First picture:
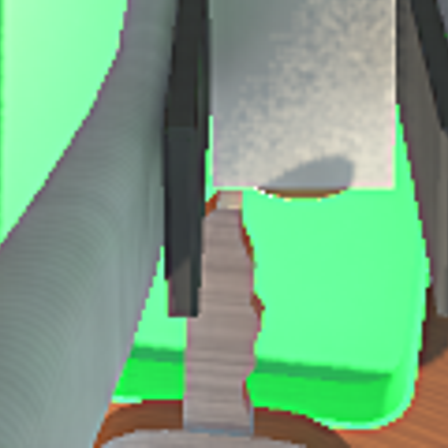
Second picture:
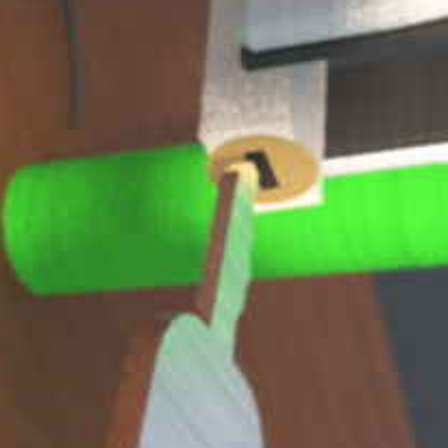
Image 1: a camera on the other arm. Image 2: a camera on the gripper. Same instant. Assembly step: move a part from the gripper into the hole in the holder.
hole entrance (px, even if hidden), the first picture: (300, 149)
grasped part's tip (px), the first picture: (229, 199)
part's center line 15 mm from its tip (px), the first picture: (225, 339)
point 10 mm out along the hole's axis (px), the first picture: (300, 252)
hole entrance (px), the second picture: (262, 170)
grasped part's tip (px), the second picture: (246, 169)
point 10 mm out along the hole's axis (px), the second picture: (258, 241)
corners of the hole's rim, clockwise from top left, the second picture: (243, 152), (263, 149), (280, 187), (261, 190)
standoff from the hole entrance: 5 mm
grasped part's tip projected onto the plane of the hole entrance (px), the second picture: (248, 136)
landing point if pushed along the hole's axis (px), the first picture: (229, 151)
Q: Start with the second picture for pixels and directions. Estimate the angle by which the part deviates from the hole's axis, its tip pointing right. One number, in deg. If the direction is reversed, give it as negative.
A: 5
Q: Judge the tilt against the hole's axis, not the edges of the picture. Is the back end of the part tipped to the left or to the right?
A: left
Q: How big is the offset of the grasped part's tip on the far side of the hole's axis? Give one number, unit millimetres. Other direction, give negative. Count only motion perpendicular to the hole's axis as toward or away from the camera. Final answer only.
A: -6
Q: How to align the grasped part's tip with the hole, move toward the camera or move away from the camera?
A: away
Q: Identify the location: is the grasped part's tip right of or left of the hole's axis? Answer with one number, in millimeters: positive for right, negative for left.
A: -2
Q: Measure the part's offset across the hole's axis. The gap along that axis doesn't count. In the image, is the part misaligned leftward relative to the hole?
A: Yes
